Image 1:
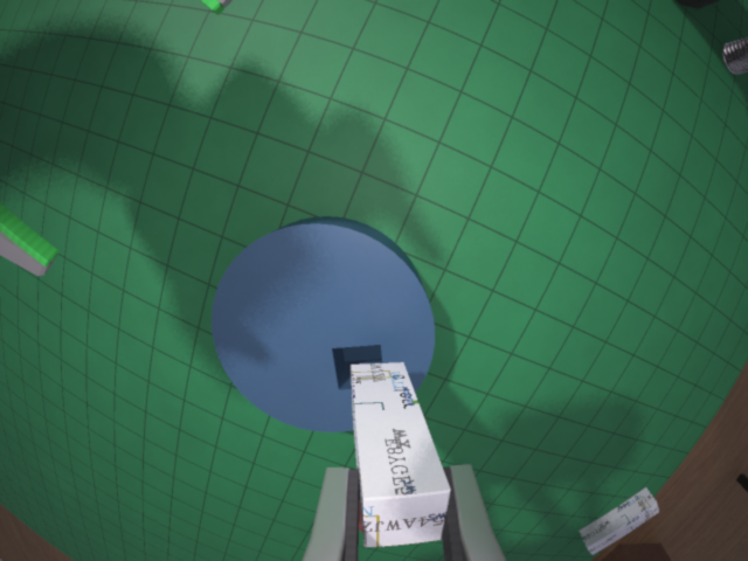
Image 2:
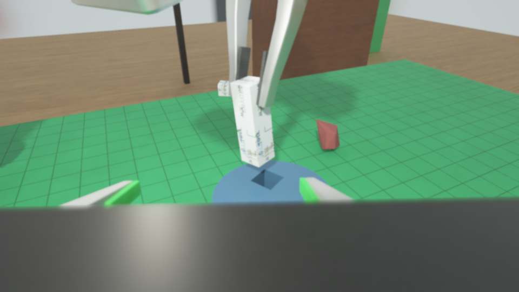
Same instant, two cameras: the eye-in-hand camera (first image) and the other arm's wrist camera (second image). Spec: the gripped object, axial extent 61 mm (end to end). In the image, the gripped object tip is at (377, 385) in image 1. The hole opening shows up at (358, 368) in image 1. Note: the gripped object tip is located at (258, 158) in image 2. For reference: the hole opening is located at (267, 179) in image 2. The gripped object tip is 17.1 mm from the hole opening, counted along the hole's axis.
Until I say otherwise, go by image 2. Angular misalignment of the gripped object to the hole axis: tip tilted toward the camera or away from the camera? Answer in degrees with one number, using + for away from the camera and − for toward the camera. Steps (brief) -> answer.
If it were straight, the gripped object would be seen about 56° from end-on
It's seen about 60° from end-on
Its tail end leans 60 - 56 = 4° away from the camera, so its tip points toward the camera
Answer: -4
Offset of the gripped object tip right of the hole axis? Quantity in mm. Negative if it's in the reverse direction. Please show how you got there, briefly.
Tip at (258, 158), hole at (267, 179)
Gap along the axis ≈ 17.1 mm
Pushed straight in, it lands at (258, 176)
Its miss has a component of 9.0 px left
Scale that way ≈ 1.26 px/mm
Offset = 9.0 / 1.26 = 7.1 mm
Answer: -7.1
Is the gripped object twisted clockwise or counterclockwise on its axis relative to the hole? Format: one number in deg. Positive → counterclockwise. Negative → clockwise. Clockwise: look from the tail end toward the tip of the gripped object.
-6
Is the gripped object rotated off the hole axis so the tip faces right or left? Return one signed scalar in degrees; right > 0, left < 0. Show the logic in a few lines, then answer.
Tip at (258, 158)
50 mm back along its center line: (250, 96)
If it were straight, that would be at (258, 98)
The difference has a component of 7.4 px left
At about 1.46 px/mm, that's 7.4 / 1.46 = 5.1 mm
Its tail end leans asin(5.1 / 50) = 6° that way, so its tip points right
Answer: +6
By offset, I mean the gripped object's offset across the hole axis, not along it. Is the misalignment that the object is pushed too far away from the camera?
Yes
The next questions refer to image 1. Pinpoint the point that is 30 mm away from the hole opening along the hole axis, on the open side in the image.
(353, 411)
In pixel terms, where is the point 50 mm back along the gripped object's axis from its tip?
(398, 487)
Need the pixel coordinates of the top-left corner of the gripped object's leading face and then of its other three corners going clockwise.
(352, 365), (402, 363), (400, 404), (353, 406)
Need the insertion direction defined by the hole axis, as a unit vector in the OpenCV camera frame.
[0.03, -0.26, 0.96]
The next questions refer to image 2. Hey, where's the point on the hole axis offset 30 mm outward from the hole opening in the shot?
(267, 146)
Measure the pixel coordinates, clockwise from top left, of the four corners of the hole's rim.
(250, 180), (264, 169), (283, 177), (270, 190)
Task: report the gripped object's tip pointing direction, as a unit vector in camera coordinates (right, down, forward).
[0.10, 0.88, 0.47]
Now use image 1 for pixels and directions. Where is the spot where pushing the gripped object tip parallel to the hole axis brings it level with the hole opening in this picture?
(377, 363)
